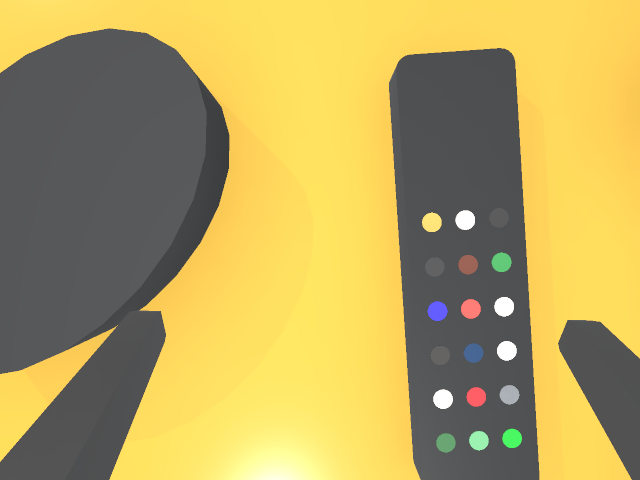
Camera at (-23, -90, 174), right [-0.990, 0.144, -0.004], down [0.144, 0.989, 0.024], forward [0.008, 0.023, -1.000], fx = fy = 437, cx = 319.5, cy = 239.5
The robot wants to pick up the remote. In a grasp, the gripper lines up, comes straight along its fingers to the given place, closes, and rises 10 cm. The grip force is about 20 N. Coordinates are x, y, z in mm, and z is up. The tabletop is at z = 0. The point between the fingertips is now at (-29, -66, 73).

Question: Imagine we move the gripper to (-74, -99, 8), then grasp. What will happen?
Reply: It's held firmly, and lifts cleanly.
